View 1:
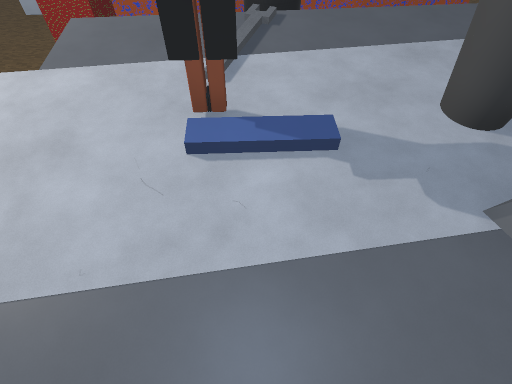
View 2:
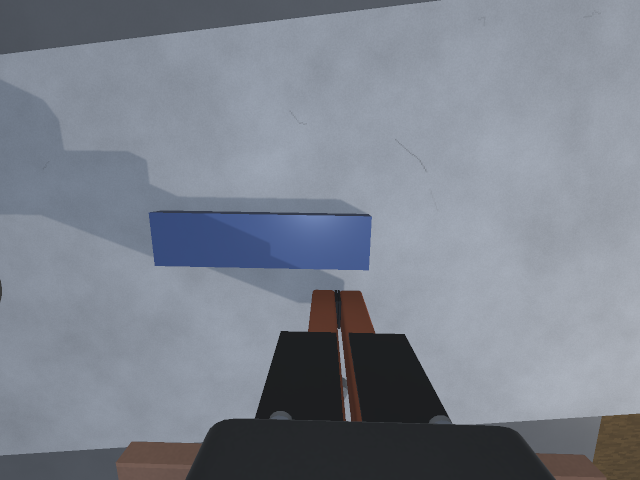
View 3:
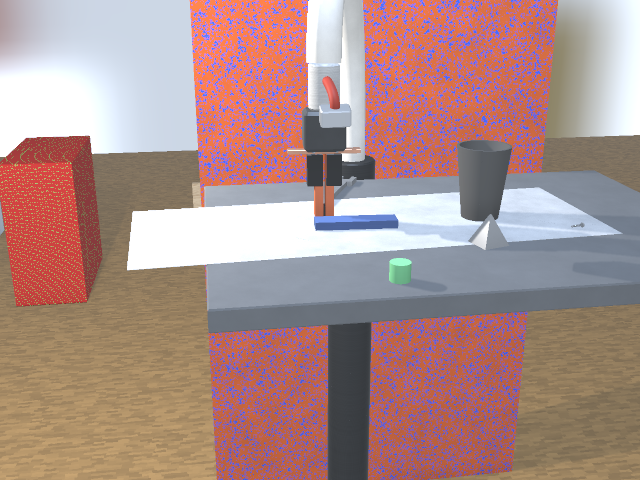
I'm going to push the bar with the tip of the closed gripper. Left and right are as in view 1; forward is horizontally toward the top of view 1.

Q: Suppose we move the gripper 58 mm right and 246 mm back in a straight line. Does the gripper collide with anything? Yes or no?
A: Yes
